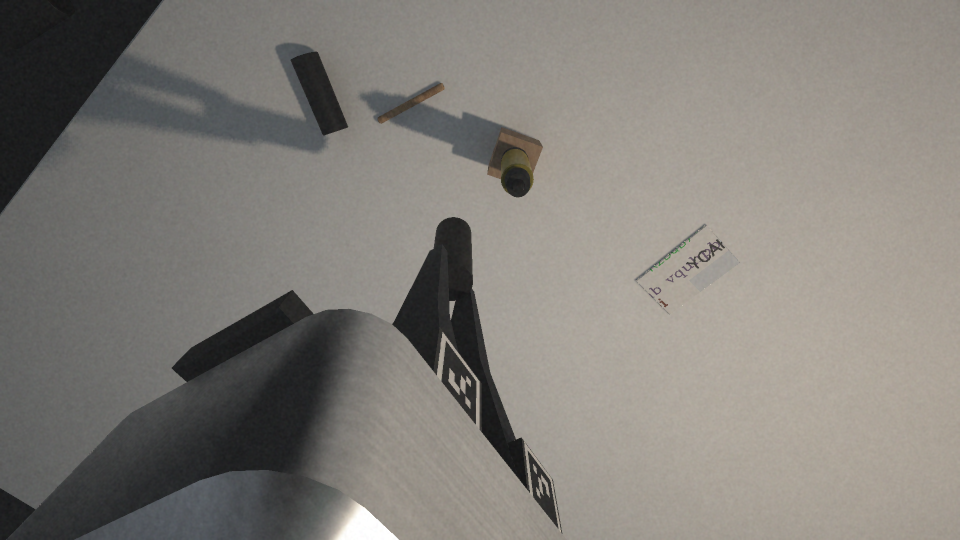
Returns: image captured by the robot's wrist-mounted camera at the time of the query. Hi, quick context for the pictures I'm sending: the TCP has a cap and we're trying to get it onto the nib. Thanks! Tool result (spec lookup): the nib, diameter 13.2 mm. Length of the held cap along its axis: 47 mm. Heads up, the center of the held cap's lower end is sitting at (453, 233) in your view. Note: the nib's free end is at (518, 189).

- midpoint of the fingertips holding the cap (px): (452, 270)
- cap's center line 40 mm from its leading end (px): (451, 273)
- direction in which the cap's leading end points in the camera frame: [-0.03, -0.49, 0.87]
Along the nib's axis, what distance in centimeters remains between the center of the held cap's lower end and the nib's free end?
Unclear from nearly end-on: roughly 0 to 0.9 cm. A side view would settle it.
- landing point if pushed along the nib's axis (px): (453, 232)
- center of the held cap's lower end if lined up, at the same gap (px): (518, 190)
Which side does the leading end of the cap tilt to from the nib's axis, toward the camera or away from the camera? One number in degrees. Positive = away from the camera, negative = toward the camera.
-4.6
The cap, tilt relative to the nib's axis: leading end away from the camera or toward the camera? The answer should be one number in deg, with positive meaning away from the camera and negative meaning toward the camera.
-4.6
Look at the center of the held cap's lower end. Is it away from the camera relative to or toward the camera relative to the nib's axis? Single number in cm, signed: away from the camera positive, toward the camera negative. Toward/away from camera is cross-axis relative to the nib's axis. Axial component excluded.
2.5
